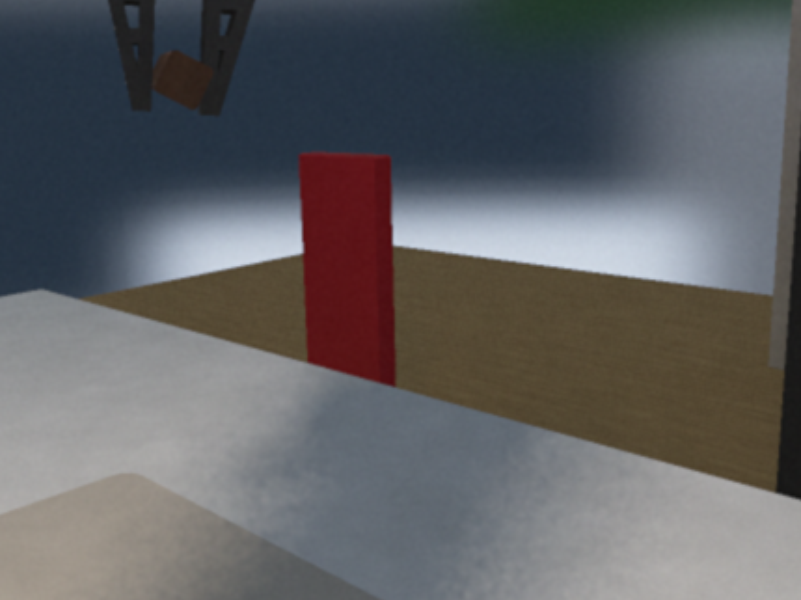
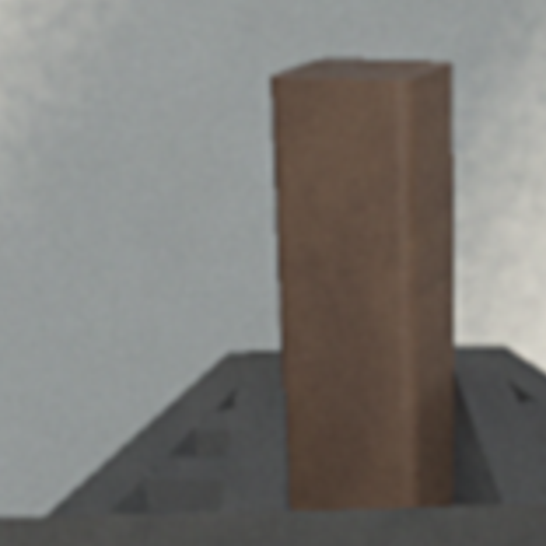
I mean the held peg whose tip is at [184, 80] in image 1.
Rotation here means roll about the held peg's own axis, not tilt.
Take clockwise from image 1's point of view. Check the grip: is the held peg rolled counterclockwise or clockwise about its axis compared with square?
clockwise
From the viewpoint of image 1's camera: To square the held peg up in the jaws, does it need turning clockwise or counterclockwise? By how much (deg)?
counterclockwise, 23.2°
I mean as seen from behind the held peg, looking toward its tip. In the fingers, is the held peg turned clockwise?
no
